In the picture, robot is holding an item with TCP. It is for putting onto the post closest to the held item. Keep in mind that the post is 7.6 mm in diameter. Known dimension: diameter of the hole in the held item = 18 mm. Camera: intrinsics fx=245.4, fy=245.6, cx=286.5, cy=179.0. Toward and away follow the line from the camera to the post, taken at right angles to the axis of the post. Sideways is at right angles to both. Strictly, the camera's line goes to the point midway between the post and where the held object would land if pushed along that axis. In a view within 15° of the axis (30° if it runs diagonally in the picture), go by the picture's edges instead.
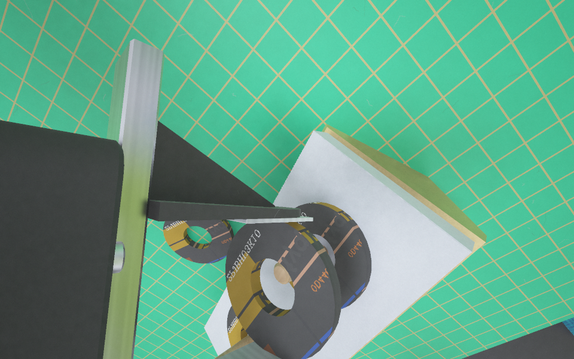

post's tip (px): (279, 274)
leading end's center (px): (280, 281)
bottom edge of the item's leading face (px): (311, 350)
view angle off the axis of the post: 48.0 degrees
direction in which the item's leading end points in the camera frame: [0.58, -0.02, 0.81]
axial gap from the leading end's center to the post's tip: 2.2 mm
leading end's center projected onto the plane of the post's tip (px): (284, 279)
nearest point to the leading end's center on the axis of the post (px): (275, 276)
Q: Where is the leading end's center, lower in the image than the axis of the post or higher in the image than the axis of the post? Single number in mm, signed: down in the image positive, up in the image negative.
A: 2.2
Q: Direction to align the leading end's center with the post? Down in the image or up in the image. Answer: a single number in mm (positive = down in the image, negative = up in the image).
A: -2.2
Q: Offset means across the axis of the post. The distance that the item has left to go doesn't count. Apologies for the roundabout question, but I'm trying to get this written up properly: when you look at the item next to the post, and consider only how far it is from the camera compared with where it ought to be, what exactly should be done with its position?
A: Move it farther from the camera
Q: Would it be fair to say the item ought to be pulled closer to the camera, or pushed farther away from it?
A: pushed
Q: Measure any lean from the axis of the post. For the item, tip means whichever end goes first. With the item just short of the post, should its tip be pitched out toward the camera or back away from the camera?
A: Out toward the camera
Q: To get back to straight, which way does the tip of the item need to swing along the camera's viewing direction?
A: Toward the camera
